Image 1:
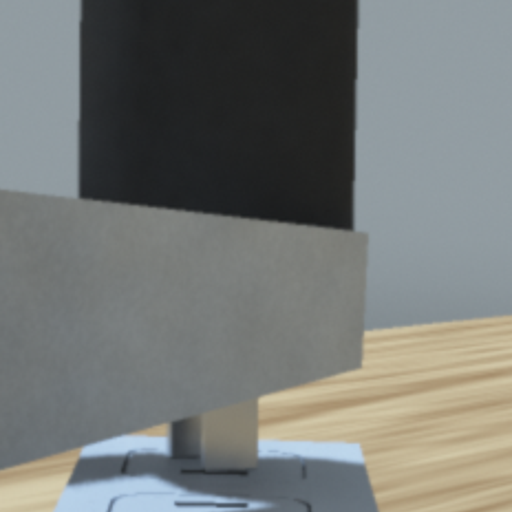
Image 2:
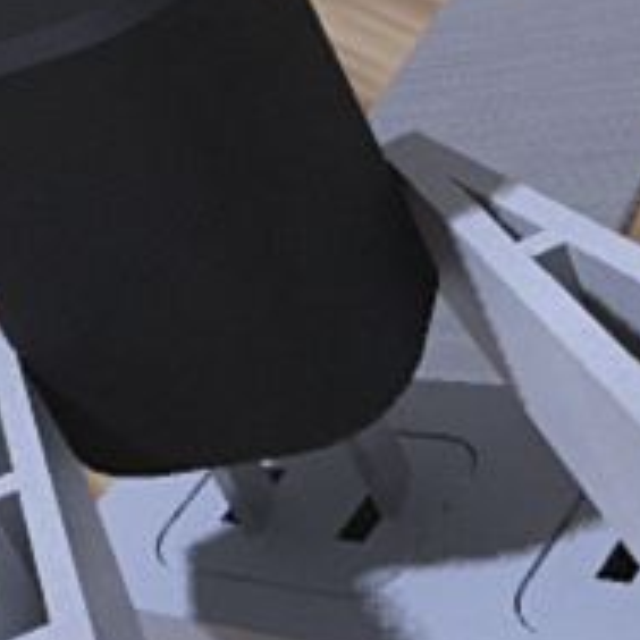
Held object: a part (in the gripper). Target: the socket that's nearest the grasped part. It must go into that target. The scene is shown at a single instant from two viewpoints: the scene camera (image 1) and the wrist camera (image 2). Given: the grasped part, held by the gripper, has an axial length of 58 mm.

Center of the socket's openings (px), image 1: (215, 464)
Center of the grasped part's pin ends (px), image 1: (211, 464)
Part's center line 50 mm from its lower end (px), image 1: (218, 38)
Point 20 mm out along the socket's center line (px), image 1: (221, 297)
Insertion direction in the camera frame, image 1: [-0.06, 0.99, 0.12]
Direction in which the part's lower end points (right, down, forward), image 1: [-0.04, 0.99, 0.10]
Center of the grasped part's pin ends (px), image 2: (329, 506)
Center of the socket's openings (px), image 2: (310, 503)
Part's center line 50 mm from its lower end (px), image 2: (84, 47)
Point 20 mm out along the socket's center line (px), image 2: (225, 331)
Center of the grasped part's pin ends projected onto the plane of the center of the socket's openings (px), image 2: (331, 509)
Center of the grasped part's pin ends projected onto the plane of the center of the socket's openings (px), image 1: (211, 467)

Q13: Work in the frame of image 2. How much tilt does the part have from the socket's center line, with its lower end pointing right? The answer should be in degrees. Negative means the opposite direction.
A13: 2

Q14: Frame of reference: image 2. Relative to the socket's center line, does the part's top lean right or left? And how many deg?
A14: Left, 2°

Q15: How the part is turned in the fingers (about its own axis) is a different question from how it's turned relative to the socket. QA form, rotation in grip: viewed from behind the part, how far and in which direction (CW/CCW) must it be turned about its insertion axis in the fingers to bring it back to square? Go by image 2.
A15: 28° CCW

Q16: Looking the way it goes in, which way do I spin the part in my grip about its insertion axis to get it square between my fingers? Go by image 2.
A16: Counterclockwise

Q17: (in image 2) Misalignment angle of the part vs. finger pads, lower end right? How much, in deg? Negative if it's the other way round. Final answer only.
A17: 2

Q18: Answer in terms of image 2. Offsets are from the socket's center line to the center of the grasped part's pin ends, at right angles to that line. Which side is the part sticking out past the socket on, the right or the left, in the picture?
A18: right

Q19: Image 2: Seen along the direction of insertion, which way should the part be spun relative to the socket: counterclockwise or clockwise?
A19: It should be spun clockwise.

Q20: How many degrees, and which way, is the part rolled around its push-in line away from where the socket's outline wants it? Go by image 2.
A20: 20° counterclockwise.

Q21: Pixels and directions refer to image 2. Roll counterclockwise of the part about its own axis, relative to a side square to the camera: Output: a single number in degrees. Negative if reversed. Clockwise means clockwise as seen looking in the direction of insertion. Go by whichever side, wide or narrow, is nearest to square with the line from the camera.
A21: -28

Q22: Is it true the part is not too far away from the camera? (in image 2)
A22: Yes

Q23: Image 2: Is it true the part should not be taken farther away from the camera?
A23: No
